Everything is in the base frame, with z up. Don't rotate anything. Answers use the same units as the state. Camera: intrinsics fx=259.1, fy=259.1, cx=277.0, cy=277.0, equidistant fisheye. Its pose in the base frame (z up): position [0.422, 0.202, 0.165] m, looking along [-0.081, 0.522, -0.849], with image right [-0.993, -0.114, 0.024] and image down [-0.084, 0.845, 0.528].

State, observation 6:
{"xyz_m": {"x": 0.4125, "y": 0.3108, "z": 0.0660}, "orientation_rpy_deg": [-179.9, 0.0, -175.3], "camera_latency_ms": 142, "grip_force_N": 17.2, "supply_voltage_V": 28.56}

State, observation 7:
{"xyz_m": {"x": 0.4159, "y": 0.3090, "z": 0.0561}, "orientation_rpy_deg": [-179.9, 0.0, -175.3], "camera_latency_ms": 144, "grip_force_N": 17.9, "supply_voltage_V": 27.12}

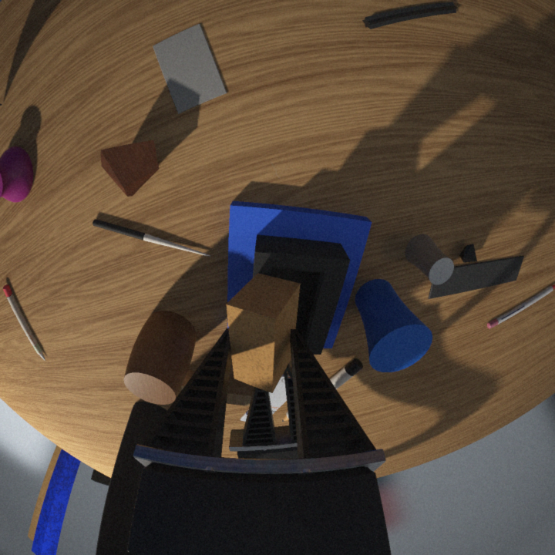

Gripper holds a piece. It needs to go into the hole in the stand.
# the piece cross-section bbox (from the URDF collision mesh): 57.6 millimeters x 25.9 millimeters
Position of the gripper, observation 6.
{"x": 0.4125, "y": 0.3108, "z": 0.0660}
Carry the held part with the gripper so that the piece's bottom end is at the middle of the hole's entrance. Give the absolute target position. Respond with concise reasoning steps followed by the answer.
Now at {"x": 0.4159, "y": 0.3090, "z": 0.0561}
Move by {"x": -0.0083, "y": 0.0003, "z": -0.0064}
x: 0.4159 - 0.0083 = 0.4076
y: 0.3090 + 0.0003 = 0.3093
z: 0.0561 - 0.0064 = 0.0497
Final answer: {"x": 0.4076, "y": 0.3093, "z": 0.0497}
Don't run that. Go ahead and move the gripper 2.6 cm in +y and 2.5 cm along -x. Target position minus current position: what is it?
{"x": -0.0250, "y": 0.0260, "z": 0.0000}
